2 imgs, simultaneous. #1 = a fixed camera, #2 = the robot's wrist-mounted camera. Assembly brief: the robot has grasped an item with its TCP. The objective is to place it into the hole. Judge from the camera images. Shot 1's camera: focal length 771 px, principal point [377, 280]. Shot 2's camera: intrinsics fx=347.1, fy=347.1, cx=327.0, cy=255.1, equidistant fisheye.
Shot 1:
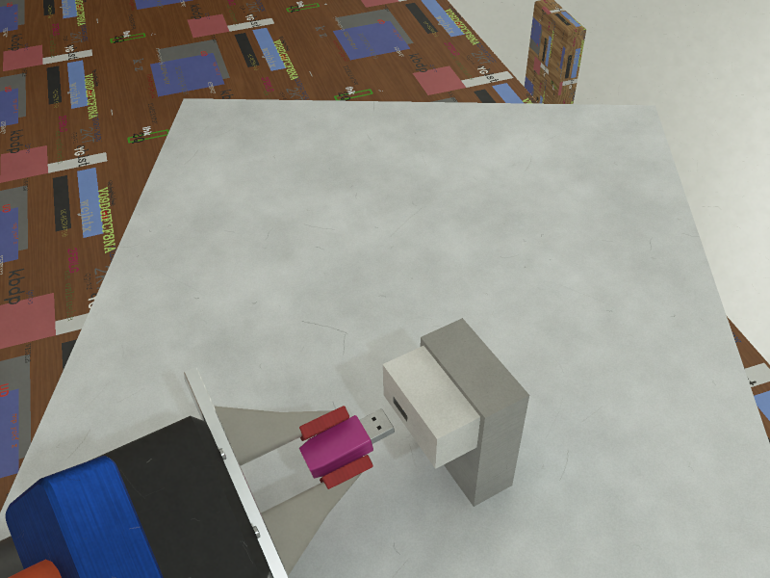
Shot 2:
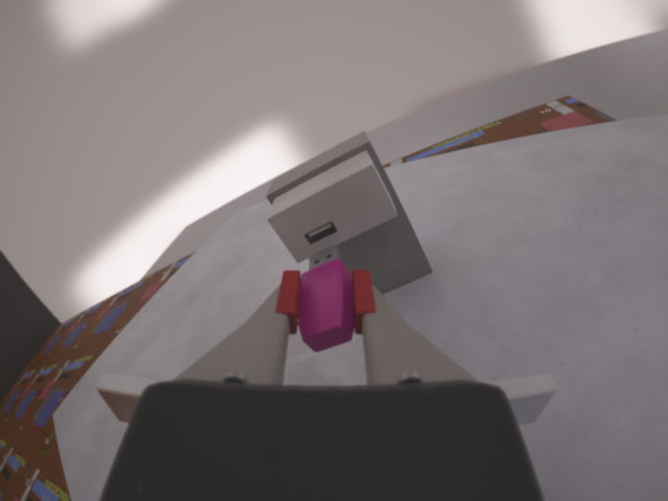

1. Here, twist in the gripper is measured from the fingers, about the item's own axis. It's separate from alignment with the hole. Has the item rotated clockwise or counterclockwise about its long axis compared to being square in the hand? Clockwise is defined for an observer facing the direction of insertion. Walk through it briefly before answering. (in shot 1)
Across its leading end, its midline runs from [382, 410] to [394, 429]
Square in the fingers, that would run from [382, 408] to [394, 431]
So it's rolled about 29° counterclockwise
Answer: Counterclockwise
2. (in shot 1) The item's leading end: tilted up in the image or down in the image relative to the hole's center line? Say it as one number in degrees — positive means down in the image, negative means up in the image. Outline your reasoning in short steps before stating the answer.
Leading end at [388, 420]
30 mm back along its center line: [329, 451]
If it were straight, that would be at [329, 448]
The difference has a component of 2.1 px down in the image
At about 2.28 px/mm, that's 2.1 / 2.28 = 0.9 mm
Its tail end leans asin(0.9 / 30) = 2° that way, so its leading end points up in the image
Answer: -2
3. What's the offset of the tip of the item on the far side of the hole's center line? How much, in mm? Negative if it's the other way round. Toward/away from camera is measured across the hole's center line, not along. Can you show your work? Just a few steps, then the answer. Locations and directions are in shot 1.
Shot 1: leading end at [388, 420], hole at [400, 409]
Shot 2: leading end at [325, 253], hole at [320, 233]
Let g be the gap along the axis, d the offset away from shot 1's camera, and s the offset downward in shot 1
s ≈ 2.1 mm
In shot 1 it looks 7.0 mm out along the axis: 0.96 g + 0.29 d = 7.0
In shot 2 it looks 7.8 mm out along the axis: 0.46 g + 0.89 d - 0.02 s = 7.8
Solving: g = 5.5 mm, d = 6.0 mm
Answer: 6.0
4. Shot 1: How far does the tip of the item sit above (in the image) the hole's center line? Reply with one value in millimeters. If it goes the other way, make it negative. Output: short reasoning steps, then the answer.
Leading end at [388, 420], hole at [400, 409]
Gap along the axis ≈ 5.5 mm
Pushed straight in, it lands at [398, 415]
Its miss has a component of 4.8 px down in the image
Scale that way ≈ 2.23 px/mm
Offset = 4.8 / 2.23 = 2.2 mm
Answer: -2.2
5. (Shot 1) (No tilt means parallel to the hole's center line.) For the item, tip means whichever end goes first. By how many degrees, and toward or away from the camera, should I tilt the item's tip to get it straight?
8 degrees, away from the camera.
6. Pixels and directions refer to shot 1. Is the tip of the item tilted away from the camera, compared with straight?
No
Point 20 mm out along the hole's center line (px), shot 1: [361, 427]
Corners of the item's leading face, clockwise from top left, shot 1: [381, 407], [393, 427], [395, 432], [383, 413]
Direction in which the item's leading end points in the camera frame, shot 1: [0.88, -0.43, 0.20]
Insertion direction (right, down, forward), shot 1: [0.87, -0.36, 0.33]
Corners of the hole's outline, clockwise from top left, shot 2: [303, 234], [331, 220], [338, 231], [310, 244]
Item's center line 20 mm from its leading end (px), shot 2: [326, 289]
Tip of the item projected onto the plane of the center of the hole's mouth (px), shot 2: [325, 246]
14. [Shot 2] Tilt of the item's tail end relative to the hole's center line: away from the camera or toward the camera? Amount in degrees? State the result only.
8° away
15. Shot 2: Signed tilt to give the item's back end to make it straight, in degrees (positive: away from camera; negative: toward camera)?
-8°
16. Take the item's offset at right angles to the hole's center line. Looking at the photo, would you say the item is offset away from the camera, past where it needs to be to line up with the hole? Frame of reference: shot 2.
Yes
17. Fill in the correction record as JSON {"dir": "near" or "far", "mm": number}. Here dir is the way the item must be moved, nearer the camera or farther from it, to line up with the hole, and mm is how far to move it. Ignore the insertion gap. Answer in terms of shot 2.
{"dir": "near", "mm": 6.0}
